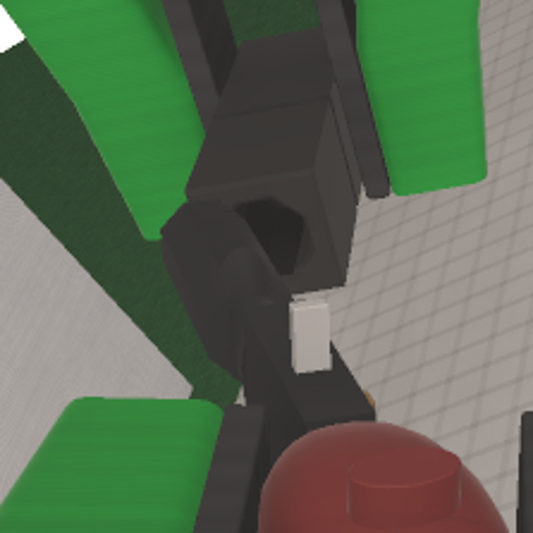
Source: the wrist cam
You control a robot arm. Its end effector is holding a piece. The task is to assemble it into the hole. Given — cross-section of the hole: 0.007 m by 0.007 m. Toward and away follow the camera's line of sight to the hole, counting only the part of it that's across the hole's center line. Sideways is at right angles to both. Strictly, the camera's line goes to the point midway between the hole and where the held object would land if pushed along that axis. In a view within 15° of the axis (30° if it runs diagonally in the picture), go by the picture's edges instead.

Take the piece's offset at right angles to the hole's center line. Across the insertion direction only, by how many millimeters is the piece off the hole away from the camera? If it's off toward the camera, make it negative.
-1.4 mm

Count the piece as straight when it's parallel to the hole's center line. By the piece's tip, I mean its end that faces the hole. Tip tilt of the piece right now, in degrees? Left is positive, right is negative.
+18°

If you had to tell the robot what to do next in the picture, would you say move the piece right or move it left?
I'd say move it right.

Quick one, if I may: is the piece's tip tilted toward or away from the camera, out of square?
Away
